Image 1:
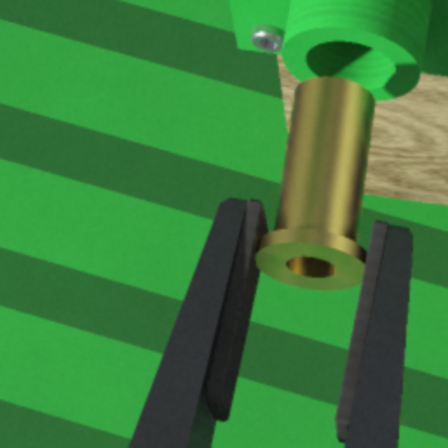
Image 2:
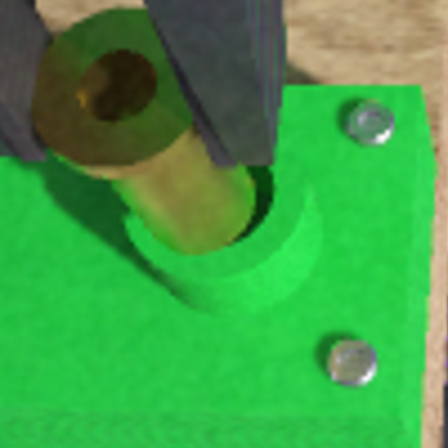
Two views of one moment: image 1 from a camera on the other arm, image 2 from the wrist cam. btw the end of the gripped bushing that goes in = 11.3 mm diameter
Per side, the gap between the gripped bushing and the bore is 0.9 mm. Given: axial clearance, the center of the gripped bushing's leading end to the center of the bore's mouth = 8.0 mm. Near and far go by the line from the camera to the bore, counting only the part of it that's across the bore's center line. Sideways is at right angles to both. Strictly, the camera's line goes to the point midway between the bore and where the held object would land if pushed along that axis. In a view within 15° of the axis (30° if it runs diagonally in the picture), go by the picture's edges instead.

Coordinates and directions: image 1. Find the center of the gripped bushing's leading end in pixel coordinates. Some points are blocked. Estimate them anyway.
(334, 98)
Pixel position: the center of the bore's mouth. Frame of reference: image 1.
(350, 65)
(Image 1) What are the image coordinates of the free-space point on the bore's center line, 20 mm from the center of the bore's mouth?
(328, 193)
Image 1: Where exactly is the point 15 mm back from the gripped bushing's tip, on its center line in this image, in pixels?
(321, 197)
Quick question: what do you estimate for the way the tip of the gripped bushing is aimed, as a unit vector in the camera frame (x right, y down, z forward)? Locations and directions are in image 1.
[0.11, -0.95, 0.28]
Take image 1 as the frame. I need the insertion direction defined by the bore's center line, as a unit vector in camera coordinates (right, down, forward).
[0.15, -0.95, 0.26]
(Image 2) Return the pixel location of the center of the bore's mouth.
(214, 192)
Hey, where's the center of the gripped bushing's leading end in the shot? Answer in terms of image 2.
(199, 202)
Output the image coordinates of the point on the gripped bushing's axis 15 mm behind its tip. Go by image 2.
(154, 138)
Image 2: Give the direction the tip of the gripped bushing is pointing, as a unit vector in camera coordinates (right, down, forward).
[0.10, 0.37, 0.92]
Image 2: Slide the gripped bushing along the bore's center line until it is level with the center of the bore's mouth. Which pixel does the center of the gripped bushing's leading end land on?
(217, 233)
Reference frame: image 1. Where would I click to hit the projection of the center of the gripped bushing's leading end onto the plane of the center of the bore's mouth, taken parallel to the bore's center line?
(343, 47)
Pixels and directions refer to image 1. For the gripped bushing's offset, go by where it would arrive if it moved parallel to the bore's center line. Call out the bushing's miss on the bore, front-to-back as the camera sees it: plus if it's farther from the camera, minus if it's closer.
-4.6 mm
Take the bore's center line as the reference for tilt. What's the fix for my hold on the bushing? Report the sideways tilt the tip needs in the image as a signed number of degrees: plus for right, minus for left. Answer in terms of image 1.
2°
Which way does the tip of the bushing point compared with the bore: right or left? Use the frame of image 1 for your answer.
Left
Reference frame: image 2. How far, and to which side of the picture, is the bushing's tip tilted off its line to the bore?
2° to the right
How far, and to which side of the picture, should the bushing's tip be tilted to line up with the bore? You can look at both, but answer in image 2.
2° to the left
